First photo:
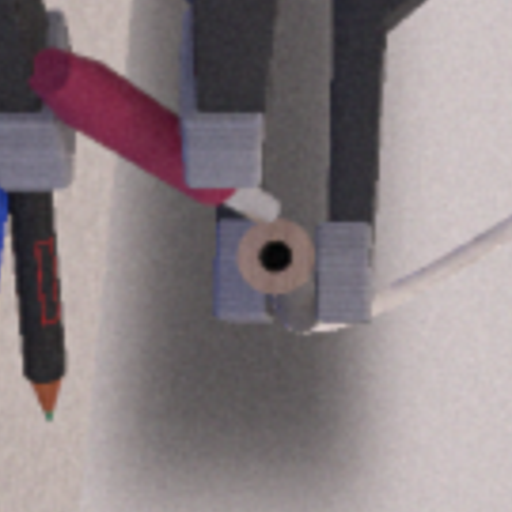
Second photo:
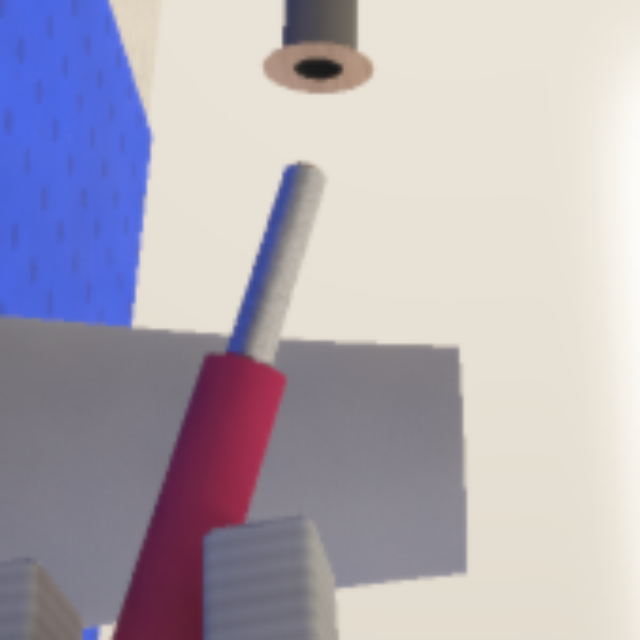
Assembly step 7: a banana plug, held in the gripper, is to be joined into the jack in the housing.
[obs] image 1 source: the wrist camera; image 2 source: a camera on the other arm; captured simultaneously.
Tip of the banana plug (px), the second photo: (308, 168)
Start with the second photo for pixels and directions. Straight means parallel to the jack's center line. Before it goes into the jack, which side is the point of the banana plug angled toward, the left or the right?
It's angled toward the right.
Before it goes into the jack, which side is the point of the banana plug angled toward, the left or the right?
It's angled toward the right.
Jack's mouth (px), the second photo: (318, 68)
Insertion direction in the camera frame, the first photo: [0.11, 0.31, 0.95]
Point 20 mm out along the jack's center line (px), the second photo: (307, 271)
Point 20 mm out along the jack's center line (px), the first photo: (258, 219)
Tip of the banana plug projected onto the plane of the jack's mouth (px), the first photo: (275, 232)
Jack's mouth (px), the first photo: (275, 256)
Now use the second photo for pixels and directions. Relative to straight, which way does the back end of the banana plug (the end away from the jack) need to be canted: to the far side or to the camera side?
Camera side
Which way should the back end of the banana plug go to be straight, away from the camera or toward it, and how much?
Toward the camera, 3 degrees.
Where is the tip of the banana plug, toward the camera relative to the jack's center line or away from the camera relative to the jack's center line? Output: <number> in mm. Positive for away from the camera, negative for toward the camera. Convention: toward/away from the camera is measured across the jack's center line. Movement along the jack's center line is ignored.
-3.4
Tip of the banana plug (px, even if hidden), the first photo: (266, 210)
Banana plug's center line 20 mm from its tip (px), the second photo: (238, 392)
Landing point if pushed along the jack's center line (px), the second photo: (314, 52)
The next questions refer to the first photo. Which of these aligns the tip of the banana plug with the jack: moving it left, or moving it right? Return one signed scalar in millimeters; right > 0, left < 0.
0.0
